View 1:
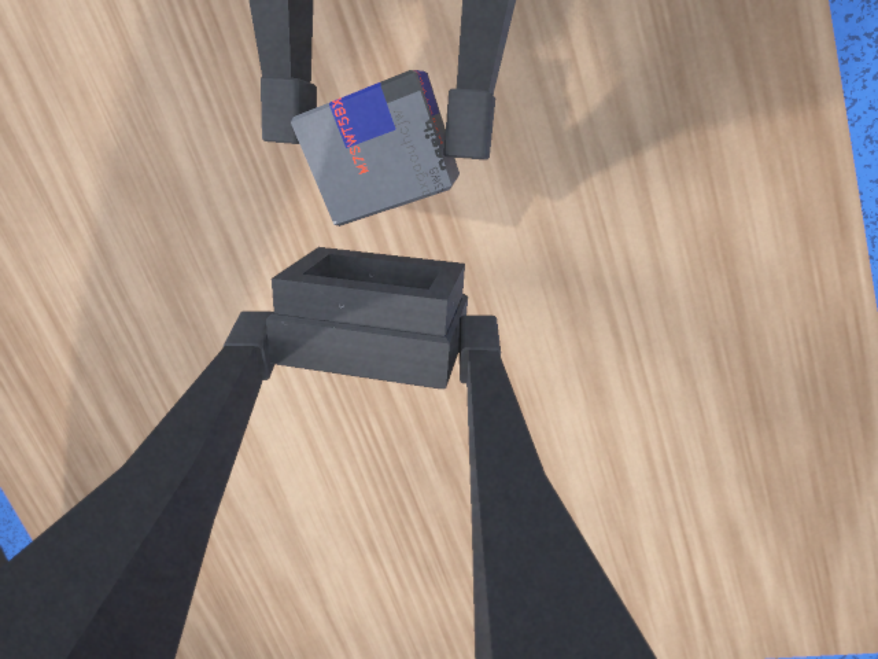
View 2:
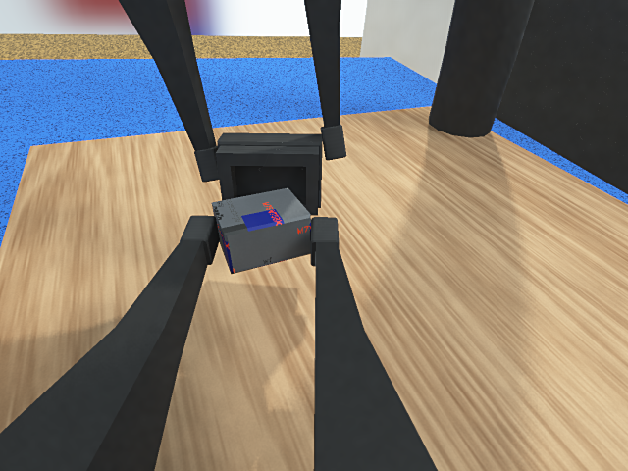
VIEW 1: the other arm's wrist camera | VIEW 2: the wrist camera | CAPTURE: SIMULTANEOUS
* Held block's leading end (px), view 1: (399, 202)
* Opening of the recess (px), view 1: (375, 270)
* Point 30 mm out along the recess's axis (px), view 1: (376, 152)
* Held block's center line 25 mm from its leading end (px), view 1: (362, 102)
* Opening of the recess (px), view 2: (269, 185)
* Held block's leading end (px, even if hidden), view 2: (252, 213)
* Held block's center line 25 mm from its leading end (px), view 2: (269, 242)
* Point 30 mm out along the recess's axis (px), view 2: (260, 219)
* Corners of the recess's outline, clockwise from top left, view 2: (230, 165), (305, 166), (306, 204), (234, 203)
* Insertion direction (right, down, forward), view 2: [0.01, -0.54, 0.84]
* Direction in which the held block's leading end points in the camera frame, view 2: [-0.38, -0.47, 0.80]
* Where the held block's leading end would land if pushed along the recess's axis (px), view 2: (258, 193)
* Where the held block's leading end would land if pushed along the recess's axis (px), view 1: (397, 267)

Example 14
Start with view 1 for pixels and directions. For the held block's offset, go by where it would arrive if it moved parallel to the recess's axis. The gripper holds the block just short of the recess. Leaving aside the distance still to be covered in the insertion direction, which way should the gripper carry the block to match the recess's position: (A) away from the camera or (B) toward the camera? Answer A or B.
B

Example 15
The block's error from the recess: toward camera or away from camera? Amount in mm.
Away from camera, 2.6 mm.

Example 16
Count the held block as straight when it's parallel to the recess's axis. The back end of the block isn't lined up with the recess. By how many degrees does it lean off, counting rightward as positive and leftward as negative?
-22°

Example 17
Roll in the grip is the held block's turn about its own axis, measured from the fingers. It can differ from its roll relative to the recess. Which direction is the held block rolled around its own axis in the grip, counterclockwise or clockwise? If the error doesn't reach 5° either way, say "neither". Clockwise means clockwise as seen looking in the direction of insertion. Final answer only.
neither

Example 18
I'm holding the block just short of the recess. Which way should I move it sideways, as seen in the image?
Left.

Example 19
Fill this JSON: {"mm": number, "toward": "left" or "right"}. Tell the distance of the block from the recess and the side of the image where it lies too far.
{"mm": 6.0, "toward": "right"}

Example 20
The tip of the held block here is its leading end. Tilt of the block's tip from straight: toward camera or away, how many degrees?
Toward, 4°

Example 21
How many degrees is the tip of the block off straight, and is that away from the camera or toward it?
4°, toward the camera

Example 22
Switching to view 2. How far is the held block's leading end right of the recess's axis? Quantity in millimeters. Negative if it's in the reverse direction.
-3.7

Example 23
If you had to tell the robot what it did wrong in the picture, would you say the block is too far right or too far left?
I'd say it's too far left.
